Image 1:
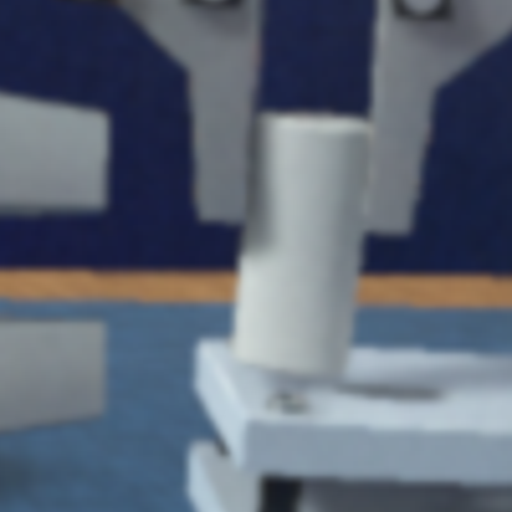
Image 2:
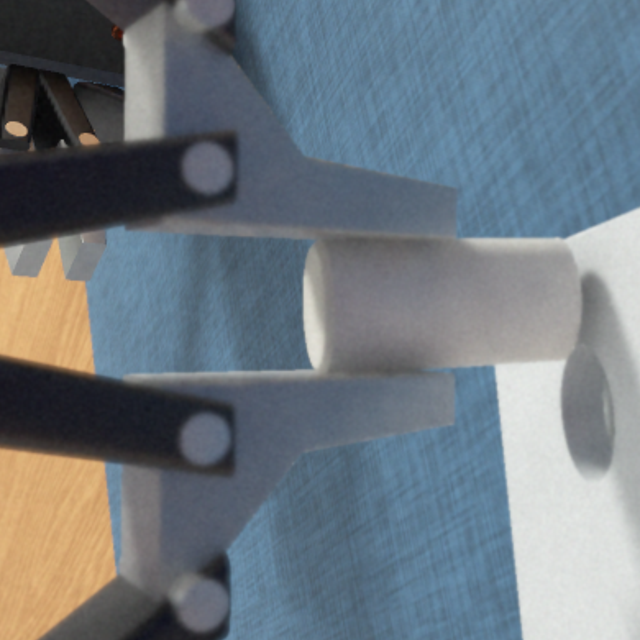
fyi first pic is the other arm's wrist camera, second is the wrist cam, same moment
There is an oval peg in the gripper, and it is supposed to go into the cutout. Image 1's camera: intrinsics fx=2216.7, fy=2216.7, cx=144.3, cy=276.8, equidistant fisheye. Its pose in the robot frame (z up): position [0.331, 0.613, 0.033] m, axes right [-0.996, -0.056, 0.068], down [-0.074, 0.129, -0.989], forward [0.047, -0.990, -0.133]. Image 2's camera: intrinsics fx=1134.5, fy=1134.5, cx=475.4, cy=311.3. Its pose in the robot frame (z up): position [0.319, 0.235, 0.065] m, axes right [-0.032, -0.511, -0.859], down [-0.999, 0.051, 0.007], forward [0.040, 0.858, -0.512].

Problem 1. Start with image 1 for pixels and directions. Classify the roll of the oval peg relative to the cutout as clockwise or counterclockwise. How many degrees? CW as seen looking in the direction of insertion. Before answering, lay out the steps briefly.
Across its tip, its midline runs from (238, 362) to (340, 373)
Matched to the cutout, that would run from (238, 364) to (340, 371)
So it's rolled about 11° clockwise
Answer: Clockwise, 11°

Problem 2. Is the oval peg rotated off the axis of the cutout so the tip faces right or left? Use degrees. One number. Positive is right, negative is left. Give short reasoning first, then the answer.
Tip at (289, 367)
30 mm back along its center line: (314, 126)
If it were straight, that would be at (308, 124)
The difference has a component of 6.4 px right
At about 8.26 px/mm, that's 6.4 / 8.26 = 0.8 mm
Its back end leans asin(0.8 / 30) = 2° that way, so its tip points left
Answer: -2

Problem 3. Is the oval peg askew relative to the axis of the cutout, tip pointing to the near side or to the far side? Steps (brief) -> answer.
If it were straight, the oval peg would be seen about 80° from end-on
It's seen about 77° from end-on
Its back end leans 80 - 77 = 3° to the near side, so its tip points to the far side
Answer: Far side

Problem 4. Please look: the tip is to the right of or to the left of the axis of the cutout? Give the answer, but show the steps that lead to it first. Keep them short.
Tip at (289, 367), cutout at (397, 393)
Gap along the axis ≈ 2.2 mm
Pushed straight in, it lands at (288, 385)
Its miss has a component of 109.5 px left
Scale that way ≈ 8.1 px/mm
Offset = 109.5 / 8.1 = 13.5 mm
Answer: Left
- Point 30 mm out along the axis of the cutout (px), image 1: (417, 151)
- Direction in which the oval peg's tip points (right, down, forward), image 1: [-0.09, 0.98, 0.20]
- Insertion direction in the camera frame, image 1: [-0.07, 0.99, 0.13]
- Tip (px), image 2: (565, 299)
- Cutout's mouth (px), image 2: (586, 413)
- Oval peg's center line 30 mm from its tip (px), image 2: (323, 307)
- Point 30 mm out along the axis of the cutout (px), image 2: (354, 428)
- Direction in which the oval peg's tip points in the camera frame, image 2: [0.89, -0.03, 0.45]
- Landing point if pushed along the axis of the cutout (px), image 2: (580, 299)

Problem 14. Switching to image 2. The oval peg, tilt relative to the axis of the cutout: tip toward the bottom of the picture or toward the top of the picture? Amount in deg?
Up, 1°

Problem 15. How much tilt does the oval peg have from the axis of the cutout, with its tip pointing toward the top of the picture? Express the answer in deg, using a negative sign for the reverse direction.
1
